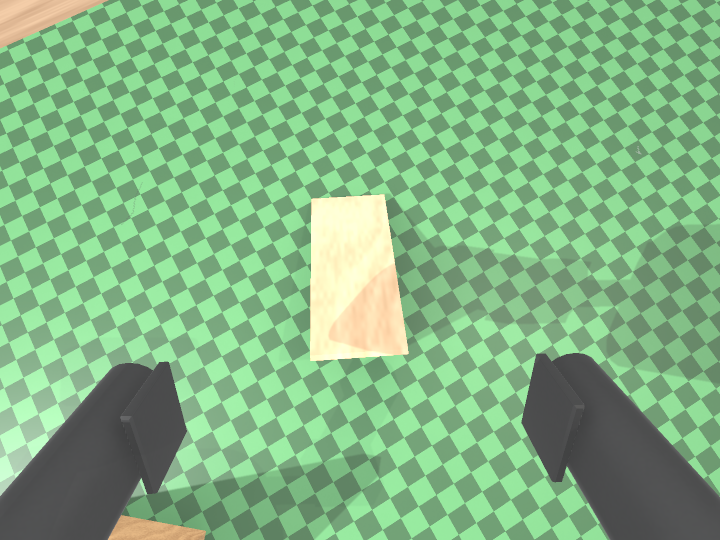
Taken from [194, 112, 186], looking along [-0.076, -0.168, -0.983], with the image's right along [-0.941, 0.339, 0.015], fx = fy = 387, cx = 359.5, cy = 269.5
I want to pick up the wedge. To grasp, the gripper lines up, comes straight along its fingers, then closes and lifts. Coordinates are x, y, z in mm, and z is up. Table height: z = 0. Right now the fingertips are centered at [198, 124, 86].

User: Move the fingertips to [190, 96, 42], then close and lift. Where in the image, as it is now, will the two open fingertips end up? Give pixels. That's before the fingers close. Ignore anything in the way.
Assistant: [234, 299] and [465, 295]

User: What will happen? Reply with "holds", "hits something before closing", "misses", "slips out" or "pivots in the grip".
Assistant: misses

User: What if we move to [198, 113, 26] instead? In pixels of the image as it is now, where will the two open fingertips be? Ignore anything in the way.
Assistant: [239, 351] and [451, 347]

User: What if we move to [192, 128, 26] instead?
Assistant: [262, 380] and [477, 375]
